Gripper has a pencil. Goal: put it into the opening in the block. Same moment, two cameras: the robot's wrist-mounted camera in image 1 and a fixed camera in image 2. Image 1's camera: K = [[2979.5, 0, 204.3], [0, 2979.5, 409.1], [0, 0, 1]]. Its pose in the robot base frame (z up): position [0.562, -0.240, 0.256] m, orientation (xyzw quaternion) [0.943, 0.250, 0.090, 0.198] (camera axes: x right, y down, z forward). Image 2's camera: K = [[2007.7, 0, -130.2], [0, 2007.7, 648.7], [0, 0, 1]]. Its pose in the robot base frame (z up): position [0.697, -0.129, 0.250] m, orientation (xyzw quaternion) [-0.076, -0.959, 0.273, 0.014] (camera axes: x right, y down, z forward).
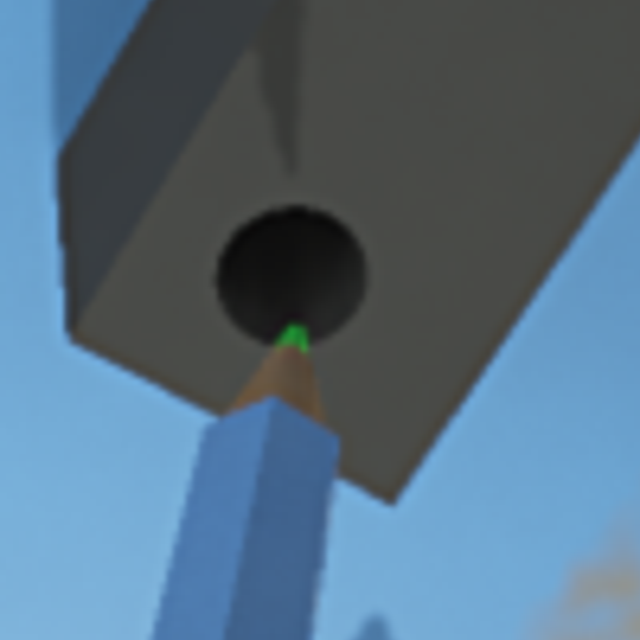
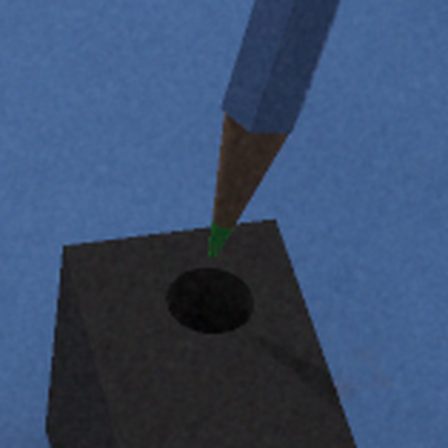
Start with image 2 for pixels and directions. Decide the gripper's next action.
Swing the pencil's rear end 6.3 degrees to the left and 7.9 degrees toward the viewer, pivoting on its leading end. Shift the pencil 0.8 mm to the right and 1.2 mm toward the viewer. Then push it straight in.
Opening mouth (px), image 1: (291, 277)
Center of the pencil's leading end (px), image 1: (296, 332)
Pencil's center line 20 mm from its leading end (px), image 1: (273, 444)
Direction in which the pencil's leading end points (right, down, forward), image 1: [0.11, -0.41, 0.90]
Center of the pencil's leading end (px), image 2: (212, 254)
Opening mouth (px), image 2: (210, 300)
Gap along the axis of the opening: 7.6 mm
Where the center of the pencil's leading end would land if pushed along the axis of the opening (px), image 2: (205, 293)
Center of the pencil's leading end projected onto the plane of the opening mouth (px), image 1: (286, 293)
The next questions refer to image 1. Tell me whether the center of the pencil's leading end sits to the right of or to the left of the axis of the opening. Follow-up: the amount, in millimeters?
0.7 mm left
